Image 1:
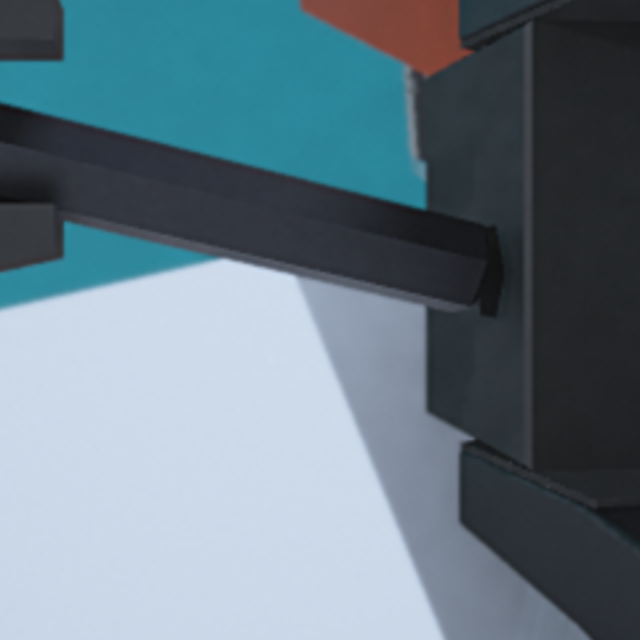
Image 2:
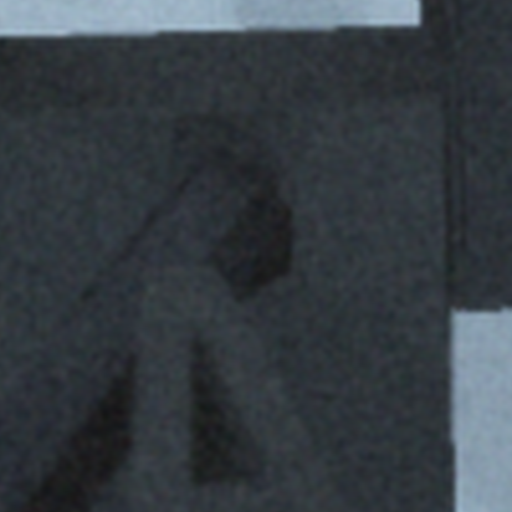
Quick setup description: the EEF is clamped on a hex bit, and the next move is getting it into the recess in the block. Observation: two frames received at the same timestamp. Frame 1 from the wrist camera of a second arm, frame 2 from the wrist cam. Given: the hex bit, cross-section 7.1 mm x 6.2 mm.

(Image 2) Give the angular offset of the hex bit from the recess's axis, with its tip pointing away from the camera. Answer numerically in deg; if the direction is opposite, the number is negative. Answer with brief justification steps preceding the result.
Tip at (232, 201)
30 mm back along its center line: (100, 373)
If it were straight, that would be at (236, 420)
The difference has a component of 43.4 px closer to the camera
At about 19.18 px/mm, that's 43.4 / 19.18 = 2.3 mm
Its back end leans asin(2.3 / 30) = 4° that way, so its tip points farther from the camera
Final answer: 4
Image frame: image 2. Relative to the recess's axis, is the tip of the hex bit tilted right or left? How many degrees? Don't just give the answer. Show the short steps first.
Tip at (232, 201)
30 mm back along its center line: (100, 373)
If it were straight, that would be at (236, 420)
The difference has a component of 136.1 px left
At about 19.86 px/mm, that's 136.1 / 19.86 = 6.9 mm
Its back end leans asin(6.9 / 30) = 13° that way, so its tip points right
Final answer: right, 13 degrees
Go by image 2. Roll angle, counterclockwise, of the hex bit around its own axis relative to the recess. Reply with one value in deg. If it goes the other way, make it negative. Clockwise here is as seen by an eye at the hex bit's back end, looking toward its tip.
10
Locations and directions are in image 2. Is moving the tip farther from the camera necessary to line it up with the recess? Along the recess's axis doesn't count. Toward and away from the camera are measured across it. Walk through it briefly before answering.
Image 2: tip at (232, 201), recess at (236, 240)
Image 1: tip at (473, 270), recess at (488, 271)
Let g be the gap along the axis, d the offset away from image 2's camera, and s the offset to the right in image 2
s ≈ -0.2 mm
In image 2 it looks -2.3 mm out along the axis: 0.37 g + 0.93 d = -2.3
In image 1 it looks 1.1 mm out along the axis: 0.96 g + 0.3 d + 0.01 s = 1.1
Solving: g = 2.2 mm, d = -3.3 mm
Final answer: yes
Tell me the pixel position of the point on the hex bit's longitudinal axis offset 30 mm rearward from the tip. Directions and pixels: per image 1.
(67, 171)
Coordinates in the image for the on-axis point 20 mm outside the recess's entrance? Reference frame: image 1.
(226, 272)
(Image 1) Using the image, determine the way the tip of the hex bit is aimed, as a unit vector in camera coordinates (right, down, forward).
[0.95, 0.23, 0.21]
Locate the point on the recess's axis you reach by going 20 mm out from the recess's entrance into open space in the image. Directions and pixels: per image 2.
(239, 379)
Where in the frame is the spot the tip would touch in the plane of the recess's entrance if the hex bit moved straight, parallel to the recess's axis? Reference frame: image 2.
(232, 189)
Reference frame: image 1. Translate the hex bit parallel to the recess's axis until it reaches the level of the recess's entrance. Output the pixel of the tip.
(502, 270)
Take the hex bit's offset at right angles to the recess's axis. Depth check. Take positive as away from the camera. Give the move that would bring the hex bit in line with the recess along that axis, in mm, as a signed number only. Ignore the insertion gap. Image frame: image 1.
+3.4
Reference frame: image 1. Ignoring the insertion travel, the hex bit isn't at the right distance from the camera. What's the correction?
Move it farther from the camera.
